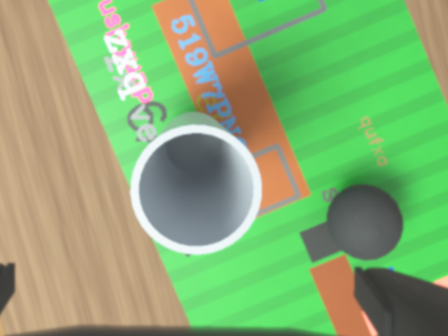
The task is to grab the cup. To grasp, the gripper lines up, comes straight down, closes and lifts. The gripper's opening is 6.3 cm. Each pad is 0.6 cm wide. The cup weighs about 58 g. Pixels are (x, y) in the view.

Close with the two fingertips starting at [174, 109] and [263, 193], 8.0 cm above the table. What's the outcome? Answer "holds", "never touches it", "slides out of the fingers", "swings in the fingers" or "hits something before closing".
holds
